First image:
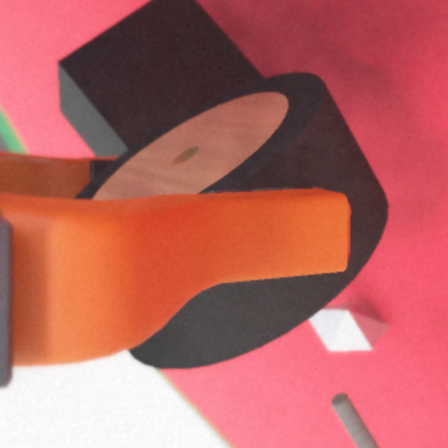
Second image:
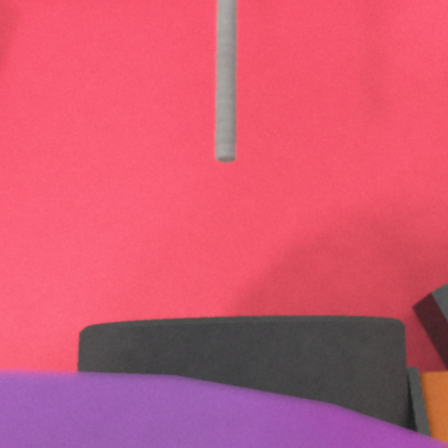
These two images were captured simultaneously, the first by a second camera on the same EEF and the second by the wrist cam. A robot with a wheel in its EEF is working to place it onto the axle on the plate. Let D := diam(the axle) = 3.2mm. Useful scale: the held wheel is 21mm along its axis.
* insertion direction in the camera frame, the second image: [-0.03, -0.98, 0.17]
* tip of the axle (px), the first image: (338, 398)
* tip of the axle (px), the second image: (225, 160)
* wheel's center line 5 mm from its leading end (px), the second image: (250, 358)
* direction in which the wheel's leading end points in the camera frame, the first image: [0.50, 0.83, 0.24]
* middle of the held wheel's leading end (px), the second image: (250, 324)
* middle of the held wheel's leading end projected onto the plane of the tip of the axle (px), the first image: (328, 387)
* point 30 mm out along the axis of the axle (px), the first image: (246, 249)
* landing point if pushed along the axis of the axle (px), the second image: (250, 161)
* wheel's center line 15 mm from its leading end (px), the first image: (204, 186)
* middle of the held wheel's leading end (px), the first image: (252, 264)
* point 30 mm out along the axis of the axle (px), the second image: (223, 356)
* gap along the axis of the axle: 25.5 mm
